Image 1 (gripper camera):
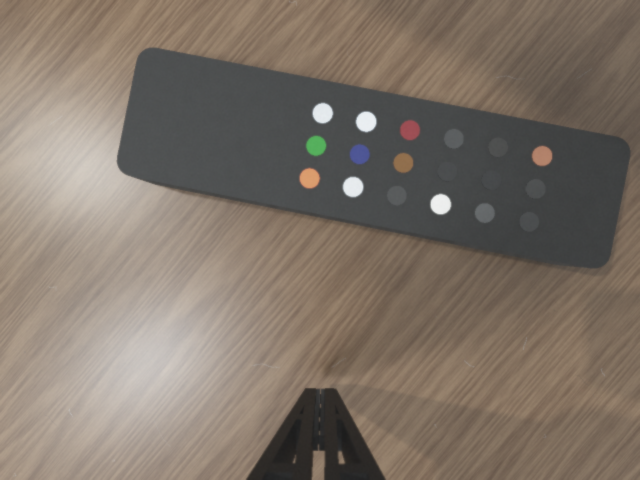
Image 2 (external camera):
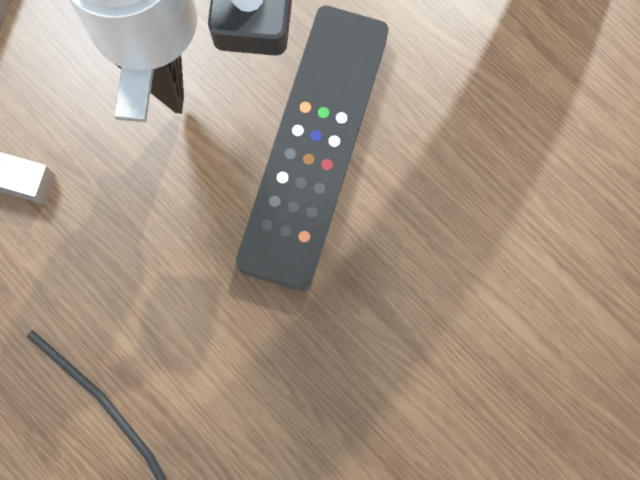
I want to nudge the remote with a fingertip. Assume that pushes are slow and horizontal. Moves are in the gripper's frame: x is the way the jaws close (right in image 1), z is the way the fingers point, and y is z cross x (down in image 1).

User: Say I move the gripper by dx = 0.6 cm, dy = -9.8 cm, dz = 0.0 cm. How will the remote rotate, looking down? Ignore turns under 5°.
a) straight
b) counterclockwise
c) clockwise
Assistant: c

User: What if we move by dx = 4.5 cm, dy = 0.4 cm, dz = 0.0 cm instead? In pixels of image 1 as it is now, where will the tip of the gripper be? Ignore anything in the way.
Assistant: [440, 406]

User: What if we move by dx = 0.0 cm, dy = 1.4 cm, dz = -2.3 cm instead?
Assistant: [319, 466]

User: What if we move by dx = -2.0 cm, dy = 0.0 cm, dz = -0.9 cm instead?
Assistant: [262, 404]

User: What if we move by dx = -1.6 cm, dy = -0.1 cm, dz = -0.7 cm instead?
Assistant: [275, 399]
